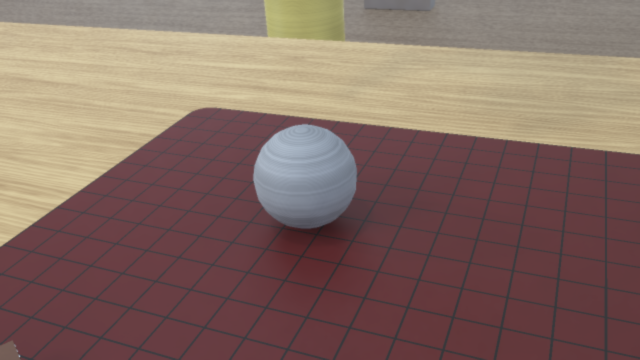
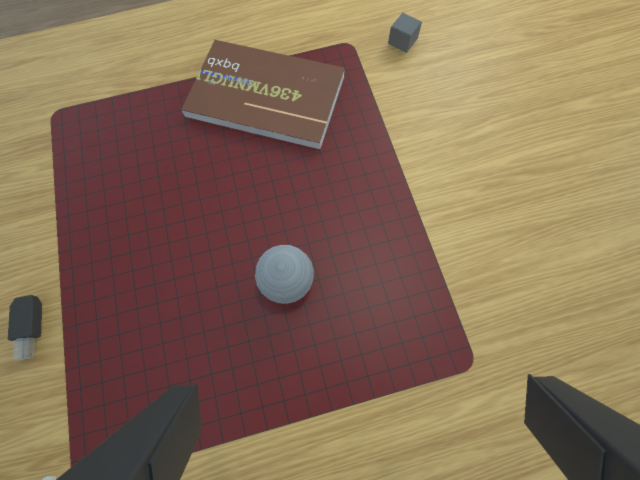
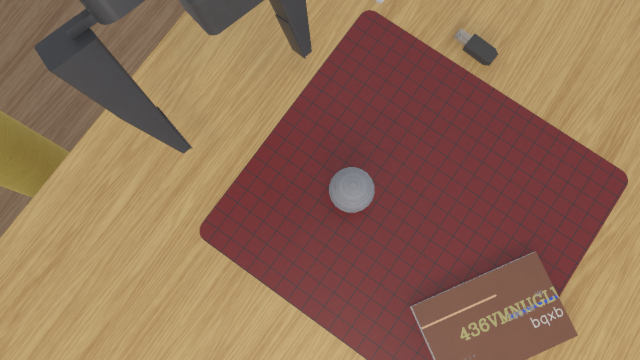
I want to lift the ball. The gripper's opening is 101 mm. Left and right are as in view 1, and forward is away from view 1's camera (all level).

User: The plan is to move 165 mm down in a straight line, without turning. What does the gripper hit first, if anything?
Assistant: Nothing
